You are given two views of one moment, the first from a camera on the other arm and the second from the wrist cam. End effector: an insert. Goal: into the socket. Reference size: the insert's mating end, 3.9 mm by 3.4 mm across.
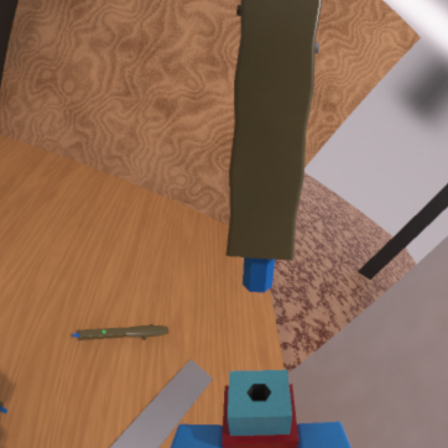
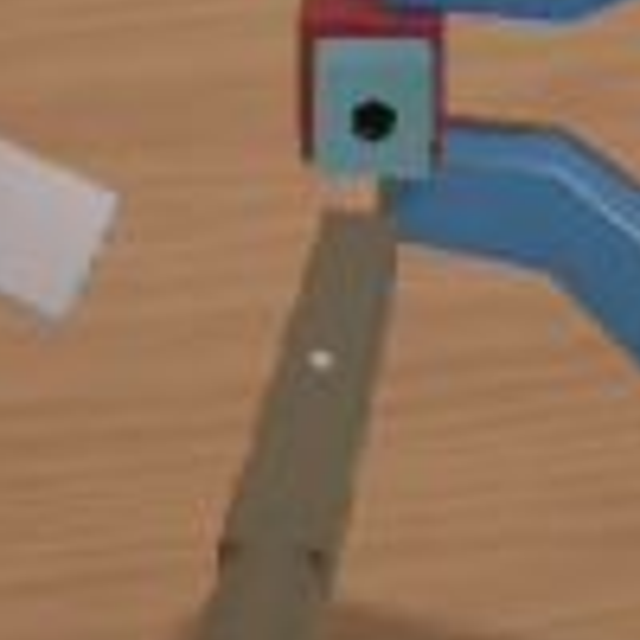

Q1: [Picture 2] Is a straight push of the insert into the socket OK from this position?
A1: Not yet. Swing the insert's back end 6.0° right and 5.0° away from the camera, pivoting on its tip. Roll it 2.4° counterclockwise, as seen from its back end. Move the insert 1.1 mm right. Then guide it straight in.
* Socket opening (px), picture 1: [259, 392]
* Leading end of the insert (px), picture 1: [257, 286]
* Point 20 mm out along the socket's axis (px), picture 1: [258, 300]
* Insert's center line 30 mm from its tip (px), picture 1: [277, 40]
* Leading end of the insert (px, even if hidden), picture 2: [364, 234]
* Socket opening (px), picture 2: [373, 121]
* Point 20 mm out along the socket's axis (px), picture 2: [378, 225]
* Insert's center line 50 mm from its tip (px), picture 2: [265, 617]
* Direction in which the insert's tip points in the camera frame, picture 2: [0.20, -0.47, 0.86]
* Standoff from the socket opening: 21.4 mm
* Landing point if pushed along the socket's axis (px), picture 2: [360, 122]
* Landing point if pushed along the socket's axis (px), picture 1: [258, 387]
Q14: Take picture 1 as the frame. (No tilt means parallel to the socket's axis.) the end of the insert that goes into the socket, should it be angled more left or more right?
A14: right
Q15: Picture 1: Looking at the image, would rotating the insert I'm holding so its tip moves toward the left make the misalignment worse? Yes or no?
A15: Yes
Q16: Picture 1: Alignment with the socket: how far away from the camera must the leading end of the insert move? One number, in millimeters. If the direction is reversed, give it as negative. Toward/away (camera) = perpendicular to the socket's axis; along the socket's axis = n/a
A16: -1.1
